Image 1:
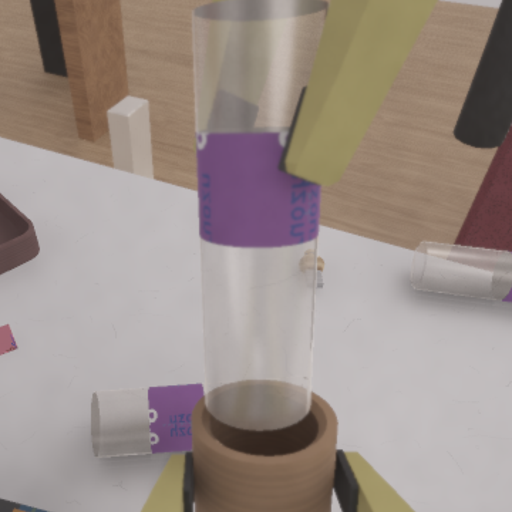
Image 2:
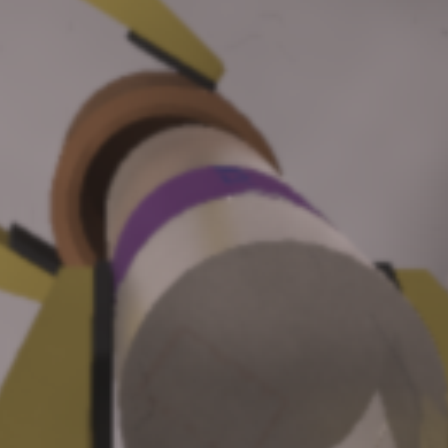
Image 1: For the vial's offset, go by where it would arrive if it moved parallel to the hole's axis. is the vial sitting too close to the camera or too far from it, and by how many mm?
too far from the camera, 4 mm

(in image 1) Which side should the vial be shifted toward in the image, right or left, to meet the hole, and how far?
Right, 2 mm
